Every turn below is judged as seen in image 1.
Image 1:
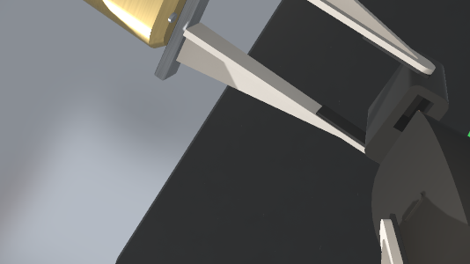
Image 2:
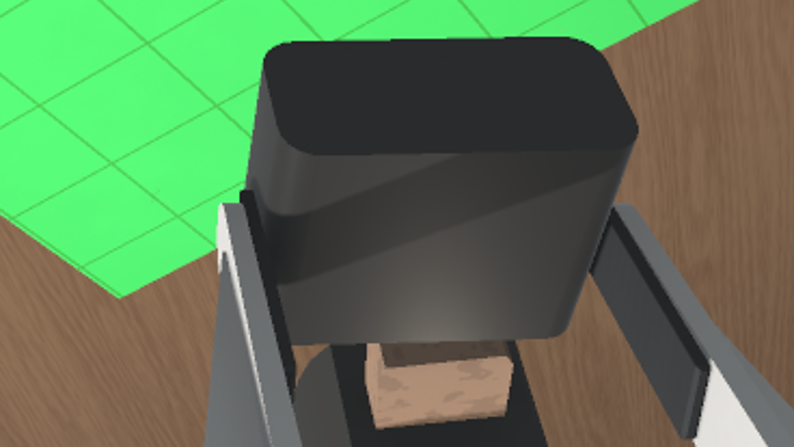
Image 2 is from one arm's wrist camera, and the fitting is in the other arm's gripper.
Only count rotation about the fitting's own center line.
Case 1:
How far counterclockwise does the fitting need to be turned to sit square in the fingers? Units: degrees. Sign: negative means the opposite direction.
28.3
